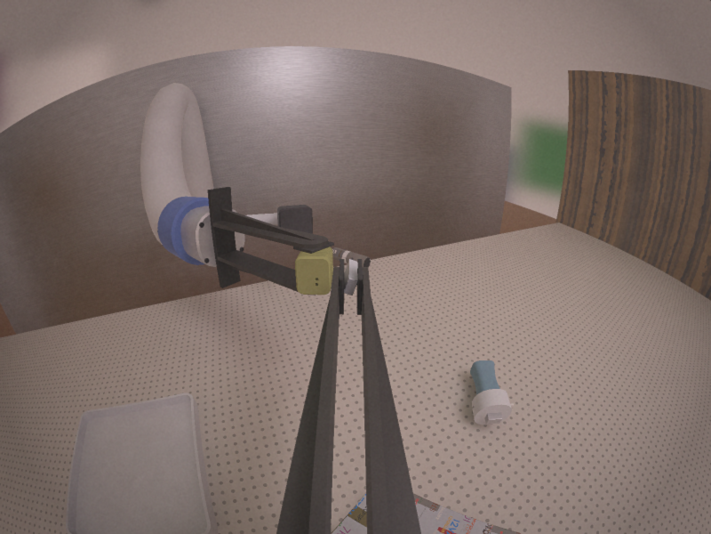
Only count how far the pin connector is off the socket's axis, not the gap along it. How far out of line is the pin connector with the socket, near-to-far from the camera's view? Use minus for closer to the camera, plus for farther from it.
-16.4 mm
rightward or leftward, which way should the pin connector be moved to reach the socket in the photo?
leftward
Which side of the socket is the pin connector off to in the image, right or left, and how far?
Right, 17.6 mm
